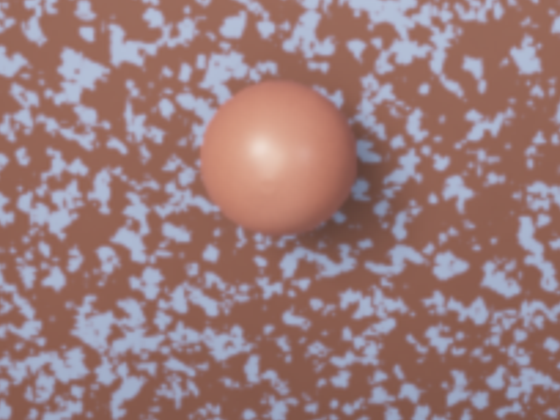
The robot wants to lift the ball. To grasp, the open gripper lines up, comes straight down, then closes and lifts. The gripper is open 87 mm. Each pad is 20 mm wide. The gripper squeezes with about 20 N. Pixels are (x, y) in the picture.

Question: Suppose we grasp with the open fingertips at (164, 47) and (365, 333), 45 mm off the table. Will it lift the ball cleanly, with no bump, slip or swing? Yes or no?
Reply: No
